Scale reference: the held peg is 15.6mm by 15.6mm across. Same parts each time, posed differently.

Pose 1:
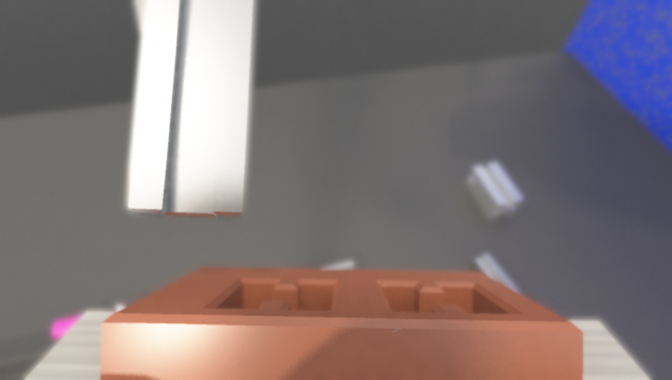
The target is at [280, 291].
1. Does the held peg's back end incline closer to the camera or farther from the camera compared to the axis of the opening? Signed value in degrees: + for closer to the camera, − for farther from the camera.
-7.2
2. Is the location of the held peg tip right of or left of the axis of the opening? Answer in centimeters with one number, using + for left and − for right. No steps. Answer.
1.46
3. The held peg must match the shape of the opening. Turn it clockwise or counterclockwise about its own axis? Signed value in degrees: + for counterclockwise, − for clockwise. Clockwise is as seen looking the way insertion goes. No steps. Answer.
-16.5
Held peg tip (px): [192, 217]
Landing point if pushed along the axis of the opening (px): [190, 294]
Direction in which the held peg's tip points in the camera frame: [-0.02, 0.99, -0.14]
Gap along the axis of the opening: 1.28 cm

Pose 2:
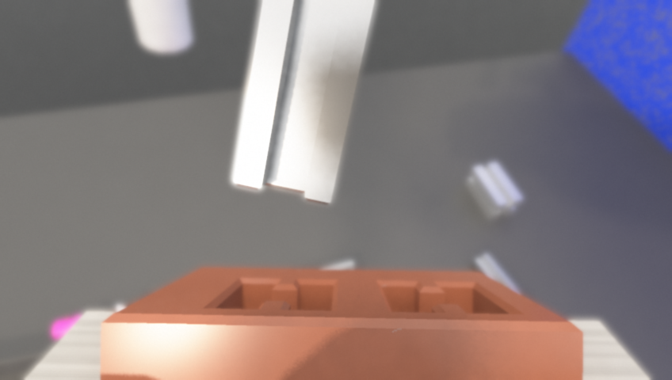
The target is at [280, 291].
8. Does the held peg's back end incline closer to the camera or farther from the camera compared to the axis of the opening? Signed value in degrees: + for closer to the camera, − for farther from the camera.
14.2
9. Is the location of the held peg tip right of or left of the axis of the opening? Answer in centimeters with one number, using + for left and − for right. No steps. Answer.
-0.13
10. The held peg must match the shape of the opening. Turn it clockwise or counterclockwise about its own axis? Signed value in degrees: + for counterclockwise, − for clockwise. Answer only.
0.0
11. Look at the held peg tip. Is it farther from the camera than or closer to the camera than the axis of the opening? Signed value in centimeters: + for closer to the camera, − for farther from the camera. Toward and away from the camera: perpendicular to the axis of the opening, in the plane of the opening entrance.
-0.18
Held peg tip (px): [289, 186]
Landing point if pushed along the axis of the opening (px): [288, 289]
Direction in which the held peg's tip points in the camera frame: [-0.21, 0.96, 0.21]
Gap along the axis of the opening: 1.82 cm

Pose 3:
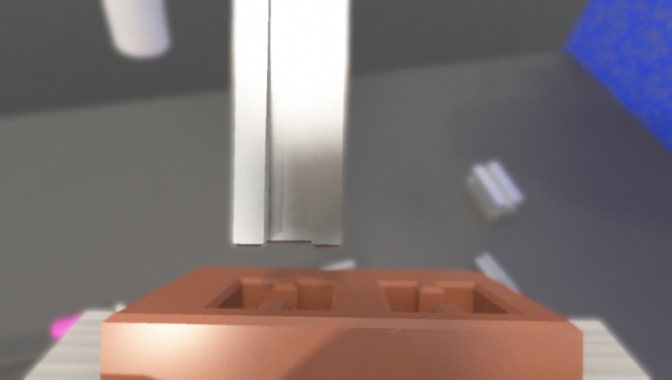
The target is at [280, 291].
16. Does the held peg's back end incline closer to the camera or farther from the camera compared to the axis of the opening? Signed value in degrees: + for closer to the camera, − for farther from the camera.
-0.1
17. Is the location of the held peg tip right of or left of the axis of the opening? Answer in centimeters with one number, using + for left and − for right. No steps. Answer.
-0.17
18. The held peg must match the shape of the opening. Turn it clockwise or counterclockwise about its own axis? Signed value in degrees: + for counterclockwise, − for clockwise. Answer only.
-3.1
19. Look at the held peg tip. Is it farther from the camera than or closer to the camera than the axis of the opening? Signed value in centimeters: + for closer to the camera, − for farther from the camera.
0.28
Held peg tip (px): [291, 241]
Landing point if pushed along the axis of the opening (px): [290, 296]
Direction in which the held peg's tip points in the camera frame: [-0.01, 1.00, -0.01]
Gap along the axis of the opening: 0.91 cm

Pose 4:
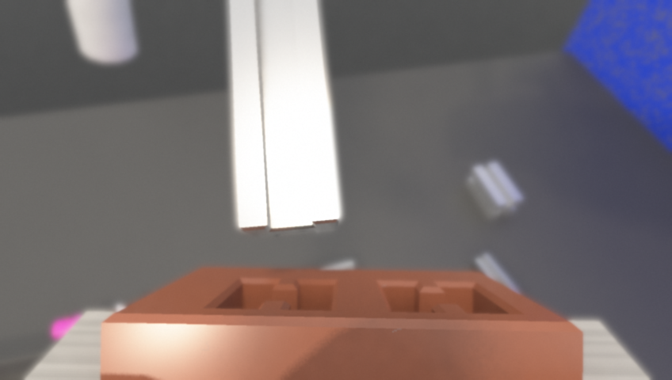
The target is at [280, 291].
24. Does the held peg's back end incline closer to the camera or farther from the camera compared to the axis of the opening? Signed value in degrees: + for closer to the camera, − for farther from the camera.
-12.2
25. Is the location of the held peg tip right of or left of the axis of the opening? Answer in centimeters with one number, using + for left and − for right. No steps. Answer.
-0.21
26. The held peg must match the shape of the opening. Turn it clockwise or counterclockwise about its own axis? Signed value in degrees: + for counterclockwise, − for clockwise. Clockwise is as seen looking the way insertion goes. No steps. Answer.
-2.2
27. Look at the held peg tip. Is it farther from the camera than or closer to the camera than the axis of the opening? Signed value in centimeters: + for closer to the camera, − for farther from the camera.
-0.11
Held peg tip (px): [294, 231]
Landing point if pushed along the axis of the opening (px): [293, 289]
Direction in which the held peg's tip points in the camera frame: [0.10, 0.97, -0.21]
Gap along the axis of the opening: 1.03 cm

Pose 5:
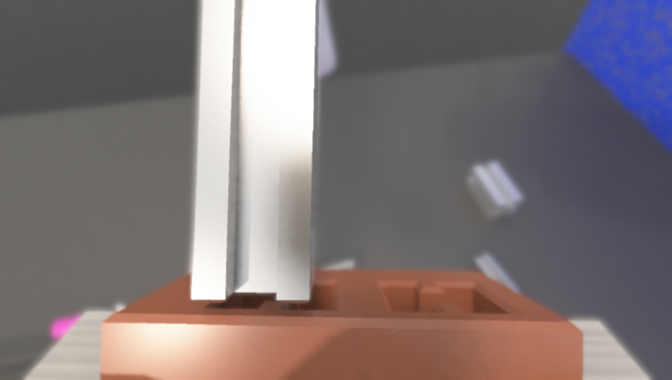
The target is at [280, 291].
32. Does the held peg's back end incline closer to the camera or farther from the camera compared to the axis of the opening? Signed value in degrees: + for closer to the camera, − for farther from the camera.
-2.5
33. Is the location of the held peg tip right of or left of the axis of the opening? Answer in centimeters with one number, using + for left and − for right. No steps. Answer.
0.31
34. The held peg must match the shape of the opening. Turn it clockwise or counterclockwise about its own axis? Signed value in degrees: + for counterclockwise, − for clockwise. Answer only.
-1.5
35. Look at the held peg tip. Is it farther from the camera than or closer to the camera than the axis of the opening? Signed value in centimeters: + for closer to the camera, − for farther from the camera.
0.61
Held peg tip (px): [261, 291]
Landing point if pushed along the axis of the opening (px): [261, 302]
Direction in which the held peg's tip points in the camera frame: [-0.02, 1.00, -0.06]
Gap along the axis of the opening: 0.18 cm

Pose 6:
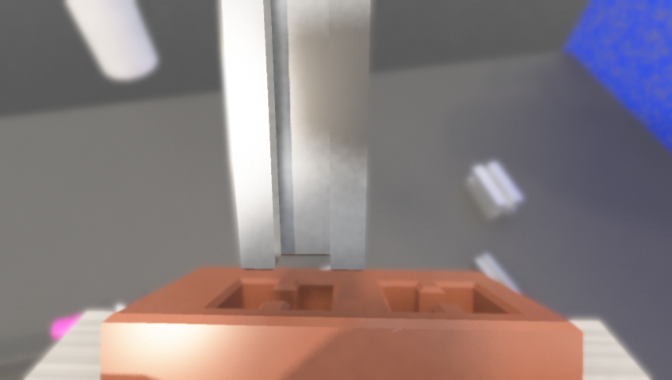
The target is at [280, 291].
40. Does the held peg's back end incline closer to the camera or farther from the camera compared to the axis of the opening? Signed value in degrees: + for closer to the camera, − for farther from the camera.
15.4
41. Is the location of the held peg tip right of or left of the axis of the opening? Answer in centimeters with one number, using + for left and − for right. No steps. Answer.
-0.42
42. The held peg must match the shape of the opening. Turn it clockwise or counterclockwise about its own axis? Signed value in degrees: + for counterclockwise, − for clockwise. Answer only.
0.1
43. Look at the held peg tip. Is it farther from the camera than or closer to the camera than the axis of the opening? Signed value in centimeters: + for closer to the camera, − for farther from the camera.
1.01
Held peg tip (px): [308, 247]
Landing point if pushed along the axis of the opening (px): [307, 309]
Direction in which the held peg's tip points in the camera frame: [0.00, 0.97, 0.26]
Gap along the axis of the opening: 0.91 cm

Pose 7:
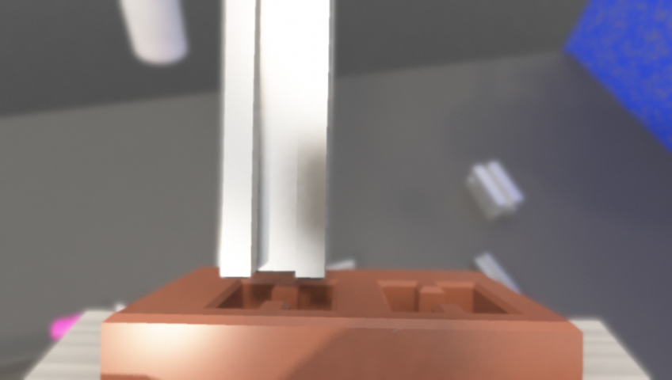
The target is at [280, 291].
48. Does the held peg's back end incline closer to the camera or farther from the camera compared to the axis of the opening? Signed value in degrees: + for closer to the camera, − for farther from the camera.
0.0
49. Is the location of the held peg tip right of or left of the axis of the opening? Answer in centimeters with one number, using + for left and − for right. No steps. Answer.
0.00
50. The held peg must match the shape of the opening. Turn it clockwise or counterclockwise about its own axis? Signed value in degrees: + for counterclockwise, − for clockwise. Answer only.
0.0
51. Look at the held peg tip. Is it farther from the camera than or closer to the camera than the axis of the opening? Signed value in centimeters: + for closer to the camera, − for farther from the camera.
0.00
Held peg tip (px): [281, 269]
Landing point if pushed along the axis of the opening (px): [280, 291]
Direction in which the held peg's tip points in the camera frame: [-0.01, 1.00, -0.01]
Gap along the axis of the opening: 0.38 cm

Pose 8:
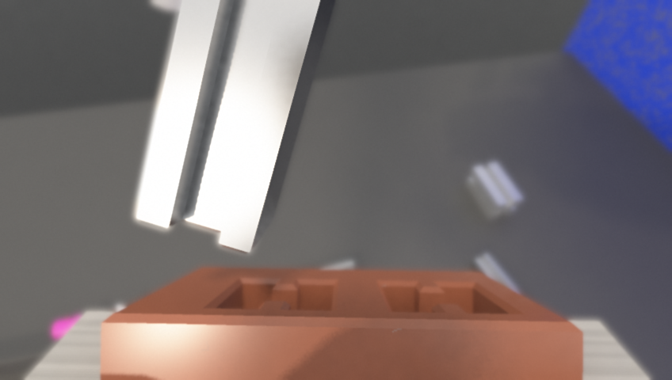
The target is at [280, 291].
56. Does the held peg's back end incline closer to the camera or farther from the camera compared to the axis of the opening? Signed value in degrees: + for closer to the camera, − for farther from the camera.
15.4
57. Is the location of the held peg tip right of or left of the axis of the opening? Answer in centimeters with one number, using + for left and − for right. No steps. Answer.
1.08
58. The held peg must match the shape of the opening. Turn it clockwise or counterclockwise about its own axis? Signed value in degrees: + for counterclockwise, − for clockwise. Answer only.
-0.8
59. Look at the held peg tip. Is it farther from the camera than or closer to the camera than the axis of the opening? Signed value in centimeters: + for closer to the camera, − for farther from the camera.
0.48
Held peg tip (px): [213, 223]
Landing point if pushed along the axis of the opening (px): [211, 303]
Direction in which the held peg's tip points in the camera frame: [-0.30, 0.94, 0.19]
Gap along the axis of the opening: 1.22 cm
